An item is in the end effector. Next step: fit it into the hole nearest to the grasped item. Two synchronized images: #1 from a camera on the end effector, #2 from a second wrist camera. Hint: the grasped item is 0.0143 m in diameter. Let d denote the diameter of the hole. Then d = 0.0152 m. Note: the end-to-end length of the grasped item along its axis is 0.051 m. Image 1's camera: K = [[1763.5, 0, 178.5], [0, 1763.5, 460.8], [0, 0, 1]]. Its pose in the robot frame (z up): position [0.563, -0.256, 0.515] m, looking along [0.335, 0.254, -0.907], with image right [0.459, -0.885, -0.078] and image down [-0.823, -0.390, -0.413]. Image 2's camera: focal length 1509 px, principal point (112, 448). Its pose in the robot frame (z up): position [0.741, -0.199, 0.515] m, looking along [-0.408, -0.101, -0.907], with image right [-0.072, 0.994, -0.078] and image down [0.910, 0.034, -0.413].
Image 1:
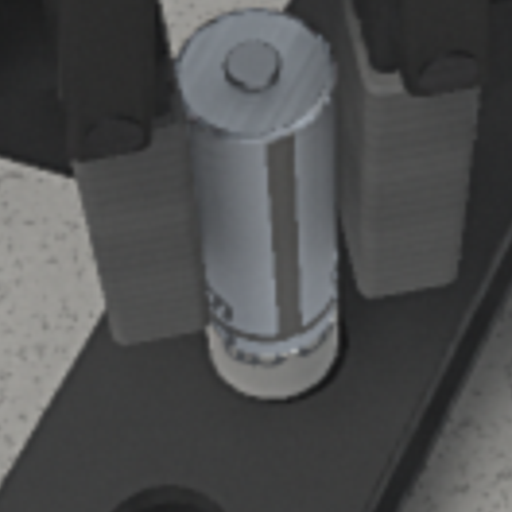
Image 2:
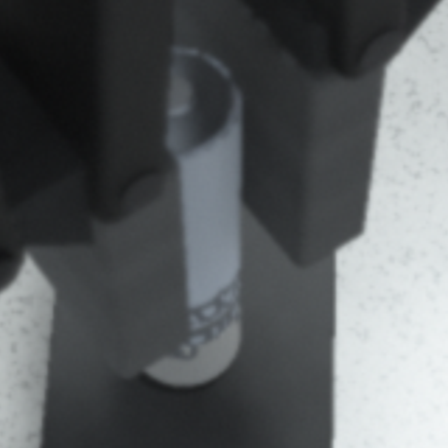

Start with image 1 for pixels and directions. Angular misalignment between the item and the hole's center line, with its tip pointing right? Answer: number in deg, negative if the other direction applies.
0
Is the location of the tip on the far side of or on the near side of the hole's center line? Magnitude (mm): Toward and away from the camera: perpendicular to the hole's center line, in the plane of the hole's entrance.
0.0 mm
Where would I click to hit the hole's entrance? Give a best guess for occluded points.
(280, 342)
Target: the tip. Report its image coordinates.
(273, 342)
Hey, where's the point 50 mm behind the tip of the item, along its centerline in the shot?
(253, 71)
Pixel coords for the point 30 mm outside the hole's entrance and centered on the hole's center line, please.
(272, 196)
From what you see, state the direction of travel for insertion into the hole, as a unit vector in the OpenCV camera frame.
[0.08, 0.41, 0.91]
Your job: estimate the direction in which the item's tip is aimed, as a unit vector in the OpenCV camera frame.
[0.08, 0.41, 0.91]
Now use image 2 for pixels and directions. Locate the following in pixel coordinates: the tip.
(185, 338)
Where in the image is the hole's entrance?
(179, 342)
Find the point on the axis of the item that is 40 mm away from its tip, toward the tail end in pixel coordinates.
(173, 159)
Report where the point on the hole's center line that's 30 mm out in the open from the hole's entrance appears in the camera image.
(169, 216)
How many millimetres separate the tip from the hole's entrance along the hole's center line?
0.2 mm
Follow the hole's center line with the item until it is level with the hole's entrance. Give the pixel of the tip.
(185, 339)
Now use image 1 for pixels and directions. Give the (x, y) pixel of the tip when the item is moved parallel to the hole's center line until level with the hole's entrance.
(273, 343)
